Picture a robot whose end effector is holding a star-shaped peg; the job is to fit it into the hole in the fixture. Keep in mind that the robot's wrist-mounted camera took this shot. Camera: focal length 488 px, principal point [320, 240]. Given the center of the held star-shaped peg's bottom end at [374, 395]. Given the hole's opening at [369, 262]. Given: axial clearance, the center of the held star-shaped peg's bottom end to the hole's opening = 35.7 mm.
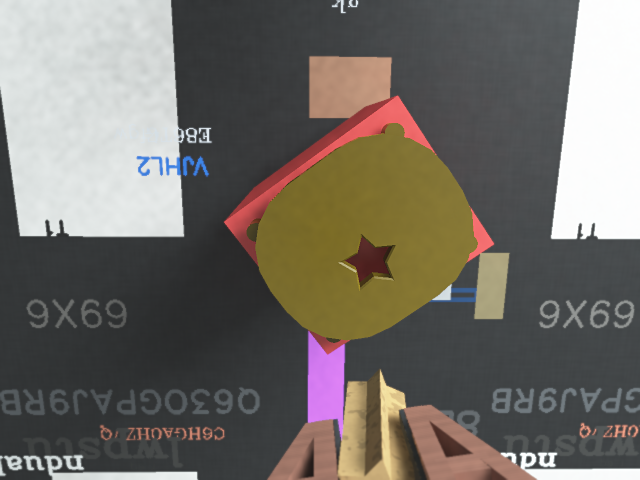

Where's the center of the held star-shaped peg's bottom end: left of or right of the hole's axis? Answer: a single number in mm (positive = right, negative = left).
-8.1
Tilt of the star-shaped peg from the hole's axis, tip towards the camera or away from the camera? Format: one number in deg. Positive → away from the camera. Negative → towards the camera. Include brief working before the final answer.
Tip at [374, 395]
20 mm back along its center line: [374, 459]
If it were straight, that would be at [391, 465]
The difference has a component of 9.9 px towards the camera
At about 5.67 px/mm, that's 9.9 / 5.67 = 1.7 mm
Its tail end leans asin(1.7 / 20) = 5° that way, so its tip points away from the camera
Answer: 5
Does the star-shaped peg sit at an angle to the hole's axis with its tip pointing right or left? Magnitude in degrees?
right, 6 degrees
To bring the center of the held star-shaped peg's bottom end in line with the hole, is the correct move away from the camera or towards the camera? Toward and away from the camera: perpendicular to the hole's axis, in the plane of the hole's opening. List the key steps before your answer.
Tip at [374, 395], hole at [369, 262]
Gap along the axis ≈ 35.7 mm
Pushed straight in, it lands at [356, 323]
Its miss has a component of 53.5 px away from the camera
Scale that way ≈ 3.63 px/mm
Offset = 53.5 / 3.63 = 14.7 mm
Answer: towards
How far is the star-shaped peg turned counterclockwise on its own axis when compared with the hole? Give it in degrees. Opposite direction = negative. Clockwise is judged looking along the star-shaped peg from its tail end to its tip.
-27
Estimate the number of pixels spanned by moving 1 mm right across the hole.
3.9
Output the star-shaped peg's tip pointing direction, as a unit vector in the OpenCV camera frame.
[0.11, -0.18, 0.98]
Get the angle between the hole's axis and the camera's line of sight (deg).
17 degrees
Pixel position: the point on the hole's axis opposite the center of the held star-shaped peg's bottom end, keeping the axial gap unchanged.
[393, 315]
